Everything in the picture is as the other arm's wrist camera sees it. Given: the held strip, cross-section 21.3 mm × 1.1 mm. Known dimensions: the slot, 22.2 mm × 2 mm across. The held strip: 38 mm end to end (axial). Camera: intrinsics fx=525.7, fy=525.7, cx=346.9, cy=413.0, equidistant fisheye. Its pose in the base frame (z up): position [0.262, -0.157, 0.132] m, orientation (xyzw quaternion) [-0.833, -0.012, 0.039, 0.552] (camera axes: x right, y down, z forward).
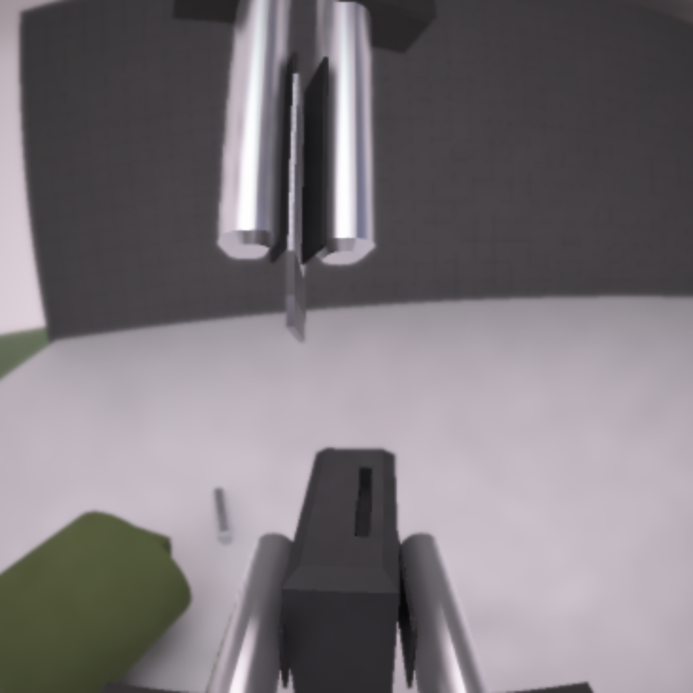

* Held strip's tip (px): (296, 335)
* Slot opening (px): (364, 497)
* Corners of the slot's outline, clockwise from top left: (361, 466), (371, 466), (368, 535), (355, 535)
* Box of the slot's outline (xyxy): [355, 466, 371, 535]
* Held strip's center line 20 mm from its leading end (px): (298, 206)
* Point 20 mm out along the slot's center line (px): (364, 384)
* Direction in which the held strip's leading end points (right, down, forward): [0.00, 1.00, 0.04]
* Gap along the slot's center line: 28 mm
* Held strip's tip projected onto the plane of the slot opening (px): (304, 500)
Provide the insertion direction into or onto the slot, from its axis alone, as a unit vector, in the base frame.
[-0.04, -0.01, -1.00]
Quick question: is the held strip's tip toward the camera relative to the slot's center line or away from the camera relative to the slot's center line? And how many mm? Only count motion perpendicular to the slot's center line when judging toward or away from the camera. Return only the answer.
0 mm
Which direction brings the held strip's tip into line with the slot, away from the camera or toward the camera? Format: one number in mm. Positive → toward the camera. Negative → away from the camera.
0
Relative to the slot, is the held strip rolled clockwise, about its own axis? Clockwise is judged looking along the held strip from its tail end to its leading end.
No
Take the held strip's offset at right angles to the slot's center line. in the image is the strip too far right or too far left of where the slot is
too far left
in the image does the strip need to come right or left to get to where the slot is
right
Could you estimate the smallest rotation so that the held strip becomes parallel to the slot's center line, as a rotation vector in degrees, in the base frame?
[20, 1, -1]
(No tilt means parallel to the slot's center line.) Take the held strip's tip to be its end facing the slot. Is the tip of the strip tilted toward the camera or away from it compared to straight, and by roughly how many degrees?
Toward the camera, 20°
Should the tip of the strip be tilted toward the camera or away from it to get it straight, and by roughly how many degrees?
Away from the camera, 20°
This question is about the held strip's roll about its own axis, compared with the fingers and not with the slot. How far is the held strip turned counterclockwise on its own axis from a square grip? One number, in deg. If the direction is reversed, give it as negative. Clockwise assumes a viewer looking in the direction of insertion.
-19
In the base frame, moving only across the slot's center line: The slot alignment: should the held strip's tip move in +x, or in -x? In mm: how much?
10 mm +x
